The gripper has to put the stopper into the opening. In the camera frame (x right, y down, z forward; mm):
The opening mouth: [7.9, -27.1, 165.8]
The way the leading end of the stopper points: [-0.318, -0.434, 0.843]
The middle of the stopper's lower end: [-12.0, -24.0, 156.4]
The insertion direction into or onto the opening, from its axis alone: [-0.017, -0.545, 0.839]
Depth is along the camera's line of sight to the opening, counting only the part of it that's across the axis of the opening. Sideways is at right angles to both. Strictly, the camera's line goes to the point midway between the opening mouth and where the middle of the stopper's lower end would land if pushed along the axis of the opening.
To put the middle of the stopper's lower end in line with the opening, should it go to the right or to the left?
right

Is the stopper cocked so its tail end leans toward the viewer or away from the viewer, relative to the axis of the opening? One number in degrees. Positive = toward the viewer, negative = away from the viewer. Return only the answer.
6

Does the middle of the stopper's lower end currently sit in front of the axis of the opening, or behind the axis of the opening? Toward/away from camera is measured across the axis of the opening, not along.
in front

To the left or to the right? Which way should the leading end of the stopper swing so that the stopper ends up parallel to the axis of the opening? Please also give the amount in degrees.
right, 18°
